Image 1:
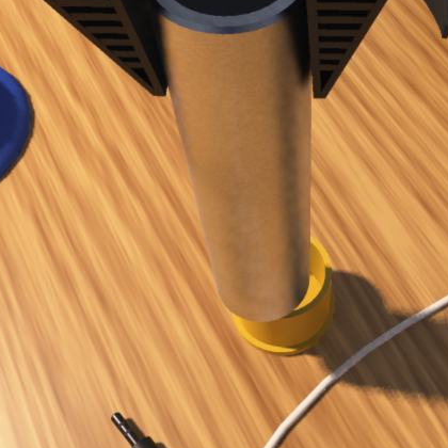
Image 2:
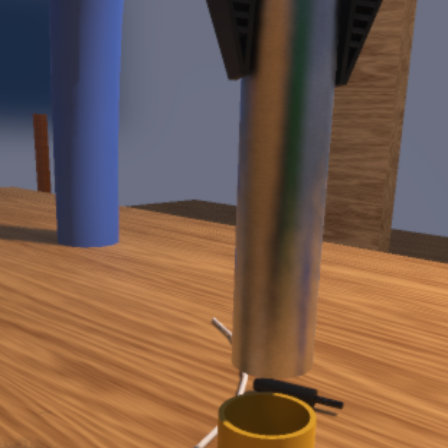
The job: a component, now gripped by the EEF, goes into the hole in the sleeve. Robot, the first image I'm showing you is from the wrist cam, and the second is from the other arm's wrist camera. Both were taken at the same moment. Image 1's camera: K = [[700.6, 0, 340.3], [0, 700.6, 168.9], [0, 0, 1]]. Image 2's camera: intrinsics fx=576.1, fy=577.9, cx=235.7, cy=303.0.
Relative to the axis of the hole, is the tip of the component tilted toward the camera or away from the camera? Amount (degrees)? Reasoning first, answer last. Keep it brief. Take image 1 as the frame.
If it were straight, the component would be seen about 26° from end-on
It's seen about 26° from end-on
Its back end leans 26 - 26 = 0°
Final answer: 0°
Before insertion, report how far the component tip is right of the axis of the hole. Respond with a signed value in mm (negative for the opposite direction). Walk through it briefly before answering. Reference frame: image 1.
Tip at (263, 278), hole at (281, 271)
Gap along the axis ≈ 15.0 mm
Pushed straight in, it lands at (265, 298)
Its miss has a component of 18.2 px left
Scale that way ≈ 2.98 px/mm
Offset = 18.2 / 2.98 = 6.1 mm
Final answer: -6.1
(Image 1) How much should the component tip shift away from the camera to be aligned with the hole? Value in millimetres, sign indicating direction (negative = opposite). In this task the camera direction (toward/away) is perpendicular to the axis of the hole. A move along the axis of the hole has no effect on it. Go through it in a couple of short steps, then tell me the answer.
Image 1: tip at (263, 278), hole at (281, 271)
Image 2: tip at (271, 361), hole at (267, 413)
Let g be the gap along the axis, d the offset away from image 1's camera, and s the offset to the right in image 1
s ≈ -6.1 mm
In image 1 it looks -1.7 mm out along the axis: 0.45 g + 0.89 d + 0.03 s = -1.7
In image 2 it looks 18.4 mm out along the axis: 0.89 g - 0.4 d - 0.23 s = 18.4
Solving: g = 14.9 mm, d = -9.3 mm
Final answer: +9.3
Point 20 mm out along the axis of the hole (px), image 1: (279, 242)
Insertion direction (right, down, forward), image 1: [-0.04, 0.57, 0.82]
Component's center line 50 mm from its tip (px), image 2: (279, 224)
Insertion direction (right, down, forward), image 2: [-0.03, 0.96, 0.29]
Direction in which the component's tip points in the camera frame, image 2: [-0.03, 0.96, 0.29]
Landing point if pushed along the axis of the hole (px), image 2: (269, 399)
